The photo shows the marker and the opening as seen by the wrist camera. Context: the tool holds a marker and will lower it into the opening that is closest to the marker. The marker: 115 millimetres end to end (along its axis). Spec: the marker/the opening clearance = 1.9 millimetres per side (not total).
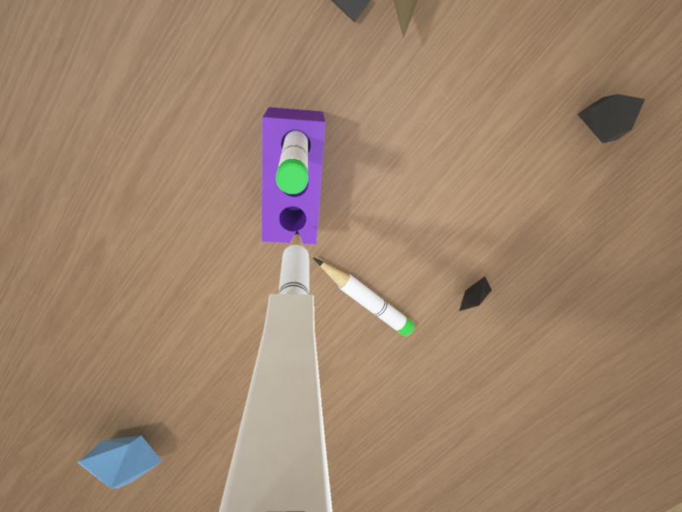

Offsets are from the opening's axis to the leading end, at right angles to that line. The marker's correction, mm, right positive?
-3.5 mm
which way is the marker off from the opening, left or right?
right
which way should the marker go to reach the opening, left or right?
left
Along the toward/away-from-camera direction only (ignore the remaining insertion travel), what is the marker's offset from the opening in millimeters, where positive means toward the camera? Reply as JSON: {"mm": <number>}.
{"mm": -1.4}
